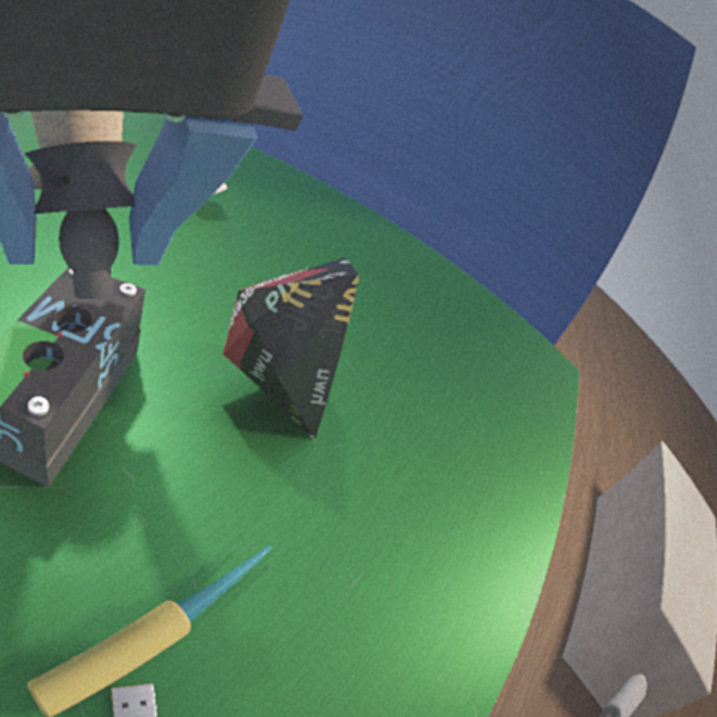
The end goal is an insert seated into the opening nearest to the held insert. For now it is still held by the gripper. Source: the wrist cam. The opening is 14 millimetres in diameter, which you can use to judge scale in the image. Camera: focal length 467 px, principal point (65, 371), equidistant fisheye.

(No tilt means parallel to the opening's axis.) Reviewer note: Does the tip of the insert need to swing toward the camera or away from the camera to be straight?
The tip needs to swing 28° away from the camera.

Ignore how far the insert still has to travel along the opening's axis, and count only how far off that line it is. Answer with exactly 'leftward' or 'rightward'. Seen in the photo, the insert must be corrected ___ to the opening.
leftward

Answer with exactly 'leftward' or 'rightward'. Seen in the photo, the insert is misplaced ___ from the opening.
rightward

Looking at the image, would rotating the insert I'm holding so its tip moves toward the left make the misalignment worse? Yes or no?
No

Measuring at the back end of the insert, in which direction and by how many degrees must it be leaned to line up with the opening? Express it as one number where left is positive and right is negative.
-7°

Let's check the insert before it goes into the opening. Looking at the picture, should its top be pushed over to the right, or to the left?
Right
